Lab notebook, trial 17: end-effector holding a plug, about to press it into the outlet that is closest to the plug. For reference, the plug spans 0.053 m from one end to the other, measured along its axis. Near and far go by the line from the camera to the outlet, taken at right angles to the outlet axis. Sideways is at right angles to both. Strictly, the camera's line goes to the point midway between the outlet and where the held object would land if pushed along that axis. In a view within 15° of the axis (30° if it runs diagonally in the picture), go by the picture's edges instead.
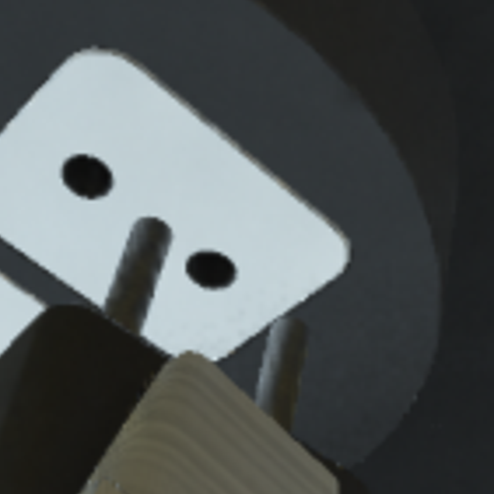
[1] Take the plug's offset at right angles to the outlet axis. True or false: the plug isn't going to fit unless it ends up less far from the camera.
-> False
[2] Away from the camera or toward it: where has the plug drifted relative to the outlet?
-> Toward it
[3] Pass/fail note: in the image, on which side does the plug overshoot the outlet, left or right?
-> Right
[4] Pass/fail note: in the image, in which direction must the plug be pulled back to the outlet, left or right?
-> Left
